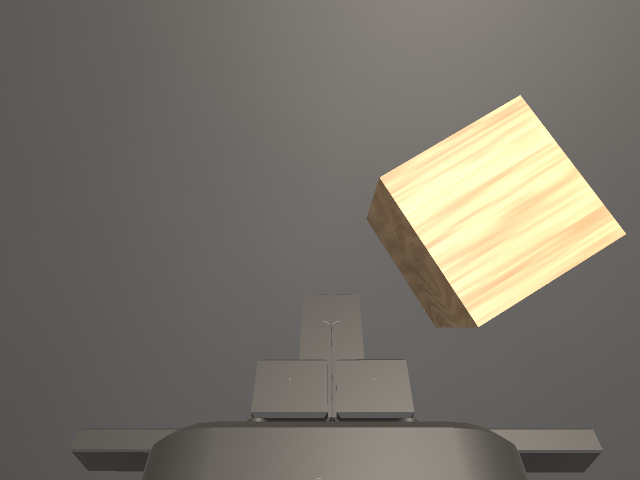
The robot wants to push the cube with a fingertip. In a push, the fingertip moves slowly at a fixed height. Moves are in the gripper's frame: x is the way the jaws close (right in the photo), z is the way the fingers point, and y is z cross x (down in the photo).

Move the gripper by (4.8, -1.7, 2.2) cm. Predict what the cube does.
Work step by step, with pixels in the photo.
The push goes from (331, 310) to (469, 226).
In the photo, it goes mostly right.
The center of mass is at (472, 225). Projected to the push's height, it's at (480, 219).
The push's line passes through the center of mass.
Pushing right, through the center of mass, slides it with almost no turn.
Answer: It slides along with almost no turn.

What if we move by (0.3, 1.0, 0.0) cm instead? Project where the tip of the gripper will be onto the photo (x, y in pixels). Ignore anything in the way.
(340, 328)

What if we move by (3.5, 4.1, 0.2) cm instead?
(419, 372)
